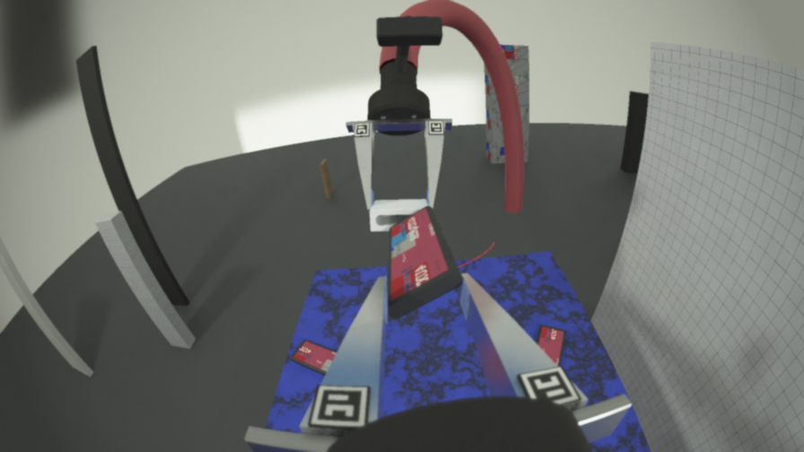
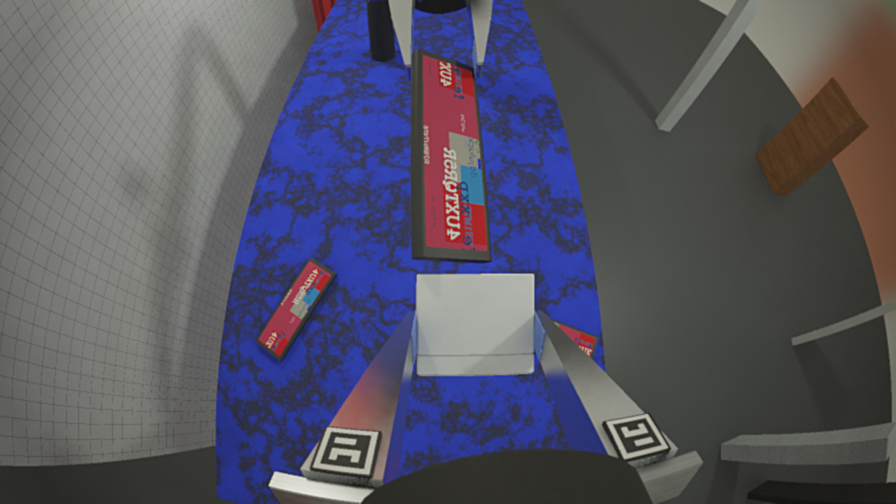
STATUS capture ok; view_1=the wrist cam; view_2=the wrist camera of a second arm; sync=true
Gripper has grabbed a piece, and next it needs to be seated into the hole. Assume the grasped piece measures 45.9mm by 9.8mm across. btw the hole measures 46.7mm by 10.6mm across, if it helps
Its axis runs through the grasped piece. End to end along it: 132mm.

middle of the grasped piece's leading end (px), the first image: (411, 220)
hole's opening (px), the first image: (399, 220)
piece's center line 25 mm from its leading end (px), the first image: (412, 229)
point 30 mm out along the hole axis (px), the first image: (399, 229)
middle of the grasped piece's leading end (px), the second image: (453, 260)
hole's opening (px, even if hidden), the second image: (474, 275)
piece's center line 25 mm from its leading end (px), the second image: (451, 213)
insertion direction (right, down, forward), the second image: [0.00, 0.99, -0.13]
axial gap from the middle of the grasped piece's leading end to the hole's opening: 8 mm
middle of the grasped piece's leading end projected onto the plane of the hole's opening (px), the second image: (453, 275)
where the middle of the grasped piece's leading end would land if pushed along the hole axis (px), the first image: (410, 218)
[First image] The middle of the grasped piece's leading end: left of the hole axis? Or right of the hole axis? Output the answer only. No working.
right
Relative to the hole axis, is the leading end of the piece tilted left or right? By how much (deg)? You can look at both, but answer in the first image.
2 degrees left
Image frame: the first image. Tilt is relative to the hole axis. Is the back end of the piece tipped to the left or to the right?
right
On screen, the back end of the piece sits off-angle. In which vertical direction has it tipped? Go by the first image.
Down
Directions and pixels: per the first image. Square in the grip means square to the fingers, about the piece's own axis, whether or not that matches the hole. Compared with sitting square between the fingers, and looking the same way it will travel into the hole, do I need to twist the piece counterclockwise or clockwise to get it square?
clockwise
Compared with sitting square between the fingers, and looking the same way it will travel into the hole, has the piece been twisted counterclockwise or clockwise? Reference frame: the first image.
counterclockwise
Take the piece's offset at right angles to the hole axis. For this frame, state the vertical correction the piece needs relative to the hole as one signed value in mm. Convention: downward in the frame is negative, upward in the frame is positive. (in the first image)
-2 mm
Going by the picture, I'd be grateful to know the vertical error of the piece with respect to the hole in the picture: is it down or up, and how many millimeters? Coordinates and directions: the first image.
Up, 2 mm
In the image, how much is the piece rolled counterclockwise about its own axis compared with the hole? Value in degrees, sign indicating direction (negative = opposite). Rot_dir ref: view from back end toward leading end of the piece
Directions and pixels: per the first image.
30
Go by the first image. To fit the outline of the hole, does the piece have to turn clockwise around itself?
yes
